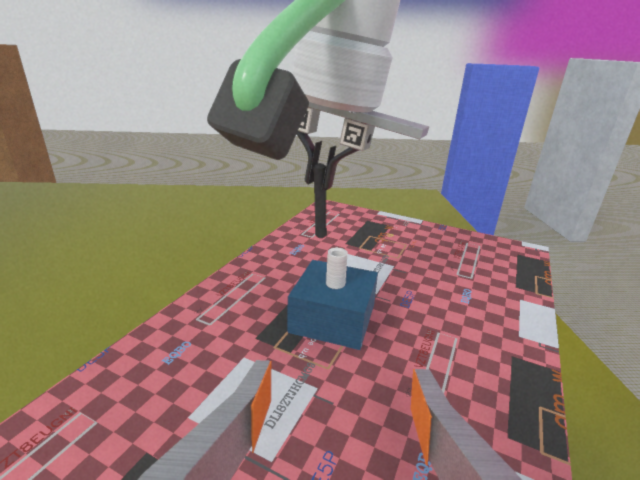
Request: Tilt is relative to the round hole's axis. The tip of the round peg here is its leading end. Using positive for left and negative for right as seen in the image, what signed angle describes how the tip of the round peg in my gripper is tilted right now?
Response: -3°
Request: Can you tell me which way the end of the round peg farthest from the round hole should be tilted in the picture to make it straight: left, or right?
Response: Right
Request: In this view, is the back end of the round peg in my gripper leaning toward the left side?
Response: Yes
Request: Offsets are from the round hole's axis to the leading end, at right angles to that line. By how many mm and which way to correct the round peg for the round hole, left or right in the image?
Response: 13.3 mm right
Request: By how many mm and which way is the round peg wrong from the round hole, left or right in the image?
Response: 13.3 mm left
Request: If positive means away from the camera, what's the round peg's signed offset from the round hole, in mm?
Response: +6.2 mm
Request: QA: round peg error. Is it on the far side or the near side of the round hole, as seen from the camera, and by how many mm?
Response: Far side, 6.2 mm
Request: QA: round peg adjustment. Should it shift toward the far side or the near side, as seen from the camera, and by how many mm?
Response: Near side, 6.2 mm
